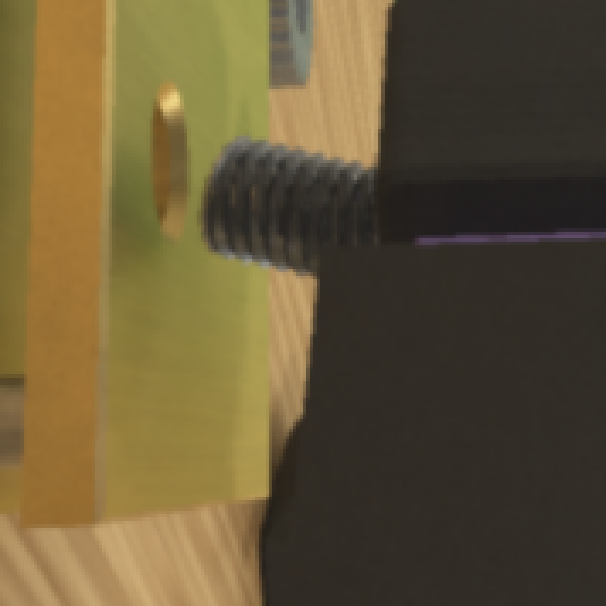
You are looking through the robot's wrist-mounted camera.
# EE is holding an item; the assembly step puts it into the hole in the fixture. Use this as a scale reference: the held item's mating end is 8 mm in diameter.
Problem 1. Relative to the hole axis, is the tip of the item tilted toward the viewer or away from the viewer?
away
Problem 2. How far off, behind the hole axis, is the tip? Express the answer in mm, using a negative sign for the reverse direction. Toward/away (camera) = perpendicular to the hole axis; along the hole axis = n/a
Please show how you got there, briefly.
Tip at [227, 194], hole at [170, 162]
Gap along the axis ≈ 3.0 mm
Pushed straight in, it lands at [180, 196]
Its miss has a component of 8.2 px away from the viewer
Scale that way ≈ 3.62 px/mm
Offset = 8.2 / 3.62 = 2.3 mm
Answer: 2.3
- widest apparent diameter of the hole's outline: 133 px
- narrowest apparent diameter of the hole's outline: 31 px
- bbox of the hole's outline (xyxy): [154, 96, 185, 228]
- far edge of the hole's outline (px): [185, 162]
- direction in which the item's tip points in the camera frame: [-0.95, -0.21, 0.24]
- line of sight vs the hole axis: 77°
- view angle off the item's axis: 66°
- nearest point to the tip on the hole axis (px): [219, 160]
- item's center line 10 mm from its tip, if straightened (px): [384, 189]
